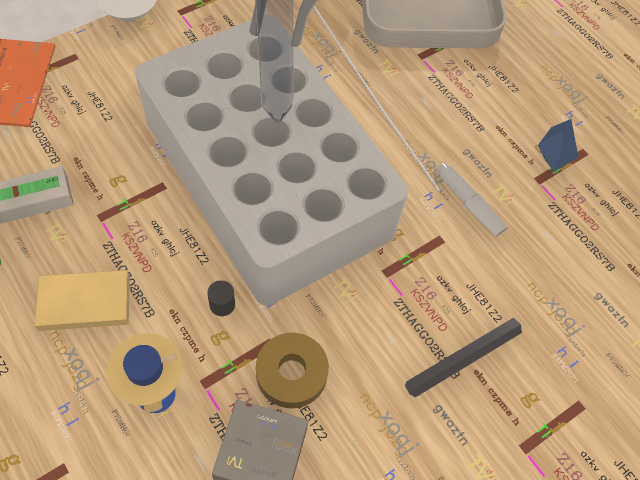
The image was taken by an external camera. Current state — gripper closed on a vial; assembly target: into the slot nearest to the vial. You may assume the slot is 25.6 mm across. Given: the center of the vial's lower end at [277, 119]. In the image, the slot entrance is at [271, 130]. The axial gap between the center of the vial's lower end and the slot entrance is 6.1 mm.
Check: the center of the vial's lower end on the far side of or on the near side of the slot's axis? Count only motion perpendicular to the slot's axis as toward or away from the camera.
Far side
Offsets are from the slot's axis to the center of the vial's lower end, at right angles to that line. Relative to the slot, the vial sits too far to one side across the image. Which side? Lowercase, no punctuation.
right
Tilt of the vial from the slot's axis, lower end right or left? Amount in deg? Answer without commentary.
1° right
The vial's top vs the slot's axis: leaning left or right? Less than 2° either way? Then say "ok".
ok
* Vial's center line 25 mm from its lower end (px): [277, 96]
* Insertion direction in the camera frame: [-0.06, 0.48, 0.87]
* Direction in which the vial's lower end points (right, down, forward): [-0.03, 0.49, 0.87]
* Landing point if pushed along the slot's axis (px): [277, 125]
